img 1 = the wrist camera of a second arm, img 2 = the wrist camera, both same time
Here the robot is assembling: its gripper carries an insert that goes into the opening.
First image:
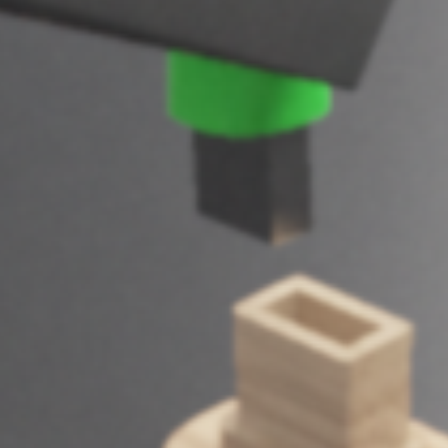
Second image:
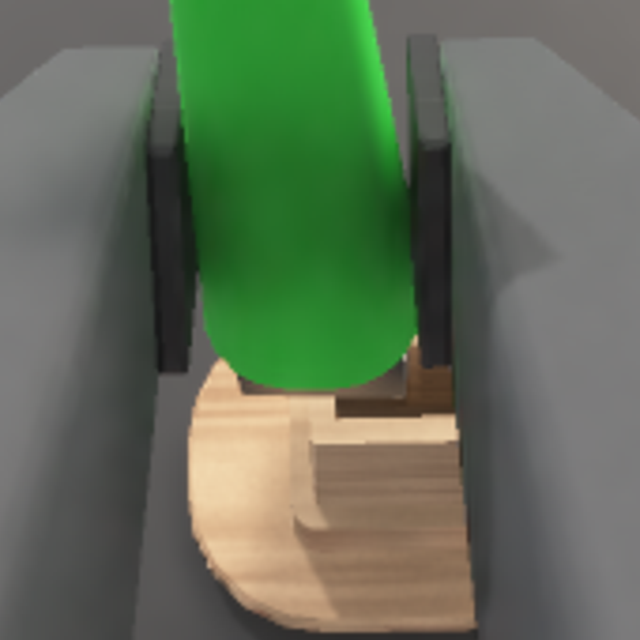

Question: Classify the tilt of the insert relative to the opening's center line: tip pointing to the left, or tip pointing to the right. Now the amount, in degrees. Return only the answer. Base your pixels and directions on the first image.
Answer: Right, 1 degree
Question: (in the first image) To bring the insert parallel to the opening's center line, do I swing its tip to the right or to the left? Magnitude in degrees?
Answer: Left, 1 degree
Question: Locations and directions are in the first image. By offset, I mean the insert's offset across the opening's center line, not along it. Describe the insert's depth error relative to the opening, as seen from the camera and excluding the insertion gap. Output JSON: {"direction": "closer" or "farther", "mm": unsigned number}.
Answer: {"direction": "farther", "mm": 3.2}
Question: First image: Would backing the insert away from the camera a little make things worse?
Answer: Yes
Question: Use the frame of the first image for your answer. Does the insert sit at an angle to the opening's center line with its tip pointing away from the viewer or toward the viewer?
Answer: Toward
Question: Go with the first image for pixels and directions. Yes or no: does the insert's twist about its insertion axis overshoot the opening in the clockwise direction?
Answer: Yes
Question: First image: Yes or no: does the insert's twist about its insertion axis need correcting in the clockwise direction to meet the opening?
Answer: No
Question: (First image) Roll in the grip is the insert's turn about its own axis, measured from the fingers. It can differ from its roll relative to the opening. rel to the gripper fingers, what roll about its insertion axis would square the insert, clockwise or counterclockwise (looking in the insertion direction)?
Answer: counterclockwise
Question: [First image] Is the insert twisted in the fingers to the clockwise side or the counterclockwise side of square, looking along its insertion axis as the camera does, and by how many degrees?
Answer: the clockwise side, 4 degrees
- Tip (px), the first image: (254, 222)
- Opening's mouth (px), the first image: (321, 317)
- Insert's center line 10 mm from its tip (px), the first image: (250, 134)
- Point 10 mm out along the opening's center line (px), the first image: (320, 233)
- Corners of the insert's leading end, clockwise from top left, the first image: (199, 214), (236, 201), (310, 230), (272, 245)
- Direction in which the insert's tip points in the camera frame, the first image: [0.02, 0.91, 0.40]
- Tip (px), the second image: (326, 364)
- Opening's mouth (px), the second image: (416, 380)
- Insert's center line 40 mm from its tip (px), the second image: (281, 87)
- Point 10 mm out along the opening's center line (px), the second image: (418, 328)
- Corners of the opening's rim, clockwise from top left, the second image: (334, 346), (495, 342), (500, 415), (335, 418)
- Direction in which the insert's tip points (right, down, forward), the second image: [0.07, 0.61, 0.79]
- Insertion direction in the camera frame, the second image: [0.01, 0.59, 0.81]
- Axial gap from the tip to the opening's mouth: 9.9 mm
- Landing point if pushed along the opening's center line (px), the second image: (328, 414)
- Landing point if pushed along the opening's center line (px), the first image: (256, 304)
